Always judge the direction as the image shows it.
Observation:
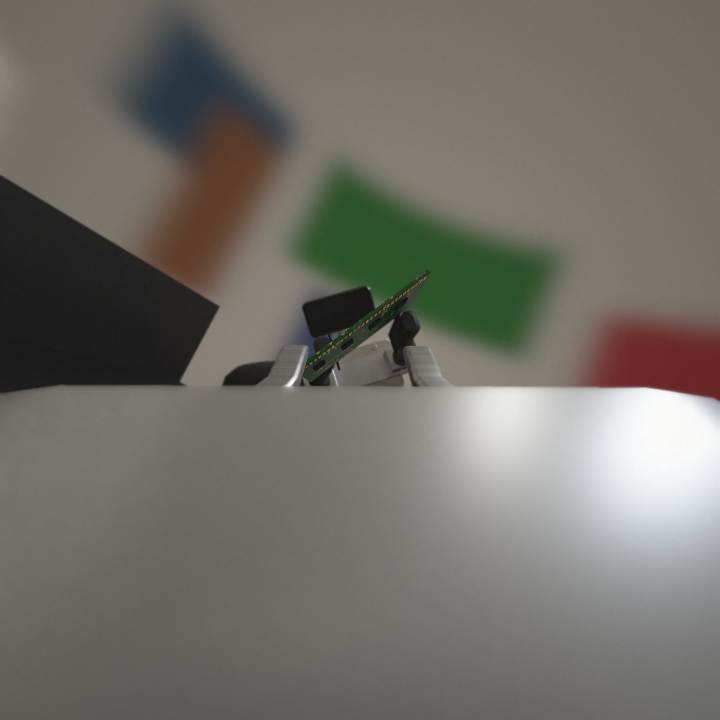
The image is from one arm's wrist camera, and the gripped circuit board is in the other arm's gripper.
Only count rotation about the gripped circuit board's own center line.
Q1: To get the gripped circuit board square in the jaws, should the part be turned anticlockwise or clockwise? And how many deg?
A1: clockwise, 20.5°
